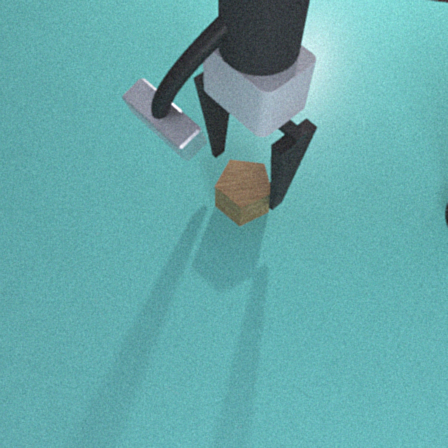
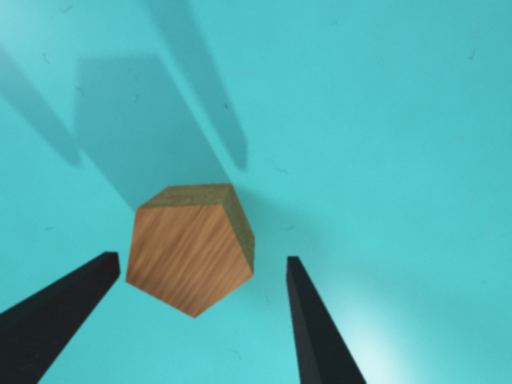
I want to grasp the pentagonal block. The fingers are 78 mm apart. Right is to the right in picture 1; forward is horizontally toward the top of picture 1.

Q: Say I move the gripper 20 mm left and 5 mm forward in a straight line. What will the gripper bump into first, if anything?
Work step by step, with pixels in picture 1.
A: Path of the gripper's tip: (245, 179) to (226, 174)
Height above the table: 31 mm to 31 mm
After 9 mm, a finger hits the pentagonal block at (270, 193).
Answer: The pentagonal block
